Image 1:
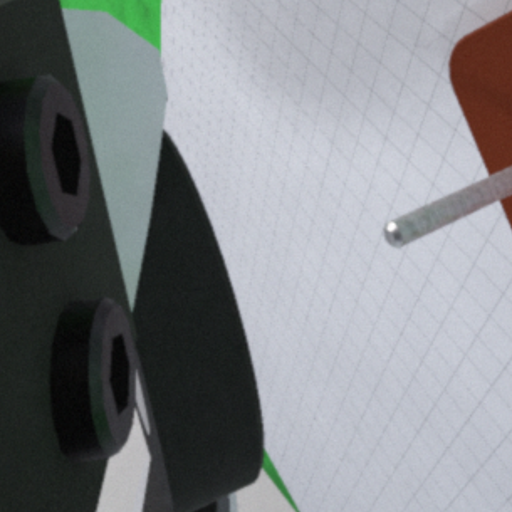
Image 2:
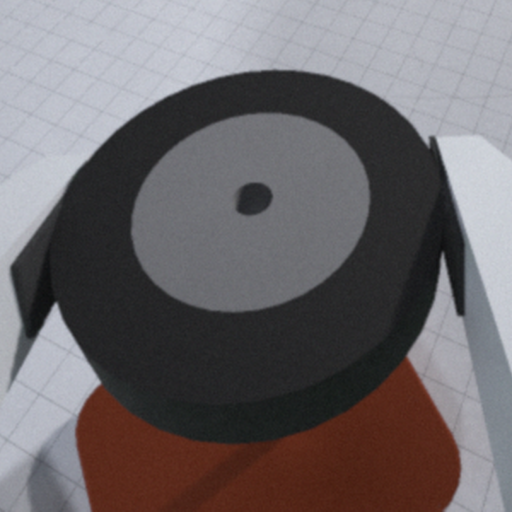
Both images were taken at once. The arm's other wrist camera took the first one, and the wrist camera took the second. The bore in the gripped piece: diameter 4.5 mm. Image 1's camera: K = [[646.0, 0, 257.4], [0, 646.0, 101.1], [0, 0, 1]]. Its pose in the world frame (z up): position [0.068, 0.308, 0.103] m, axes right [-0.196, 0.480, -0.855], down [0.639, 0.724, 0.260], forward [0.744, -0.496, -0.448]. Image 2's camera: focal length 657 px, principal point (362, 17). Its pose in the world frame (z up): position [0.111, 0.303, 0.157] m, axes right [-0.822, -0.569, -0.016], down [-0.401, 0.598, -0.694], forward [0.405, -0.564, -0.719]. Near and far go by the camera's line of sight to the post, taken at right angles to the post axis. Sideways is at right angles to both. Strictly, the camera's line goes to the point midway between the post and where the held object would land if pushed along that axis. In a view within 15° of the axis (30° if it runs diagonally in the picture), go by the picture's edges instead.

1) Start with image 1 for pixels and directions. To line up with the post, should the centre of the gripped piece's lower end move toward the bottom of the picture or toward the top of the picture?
Down
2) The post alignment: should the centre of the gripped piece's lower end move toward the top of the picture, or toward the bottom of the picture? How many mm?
4.0 mm down
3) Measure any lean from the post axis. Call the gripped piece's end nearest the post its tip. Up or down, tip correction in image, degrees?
Up 4.5°
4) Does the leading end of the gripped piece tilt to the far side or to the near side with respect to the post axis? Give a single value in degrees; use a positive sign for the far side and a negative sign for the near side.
-6.9
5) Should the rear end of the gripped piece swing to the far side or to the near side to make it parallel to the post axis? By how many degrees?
6.9° to the near side
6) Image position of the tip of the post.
(388, 237)
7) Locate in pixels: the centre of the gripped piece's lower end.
(195, 288)
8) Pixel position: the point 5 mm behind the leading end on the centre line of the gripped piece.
(155, 302)
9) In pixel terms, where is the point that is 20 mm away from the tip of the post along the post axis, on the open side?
(266, 293)
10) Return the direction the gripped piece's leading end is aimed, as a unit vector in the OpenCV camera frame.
[0.92, -0.23, 0.32]
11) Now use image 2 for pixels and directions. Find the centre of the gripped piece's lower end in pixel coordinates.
(262, 248)
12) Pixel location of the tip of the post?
(261, 344)
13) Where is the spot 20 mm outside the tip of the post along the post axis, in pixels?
(241, 291)
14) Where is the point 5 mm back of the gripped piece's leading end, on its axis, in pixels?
(257, 223)
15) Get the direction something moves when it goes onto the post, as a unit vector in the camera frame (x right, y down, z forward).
[0.02, 0.69, 0.72]
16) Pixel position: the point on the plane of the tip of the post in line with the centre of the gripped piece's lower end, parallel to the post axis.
(286, 331)
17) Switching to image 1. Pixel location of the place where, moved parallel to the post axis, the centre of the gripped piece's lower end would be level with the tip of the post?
(378, 209)
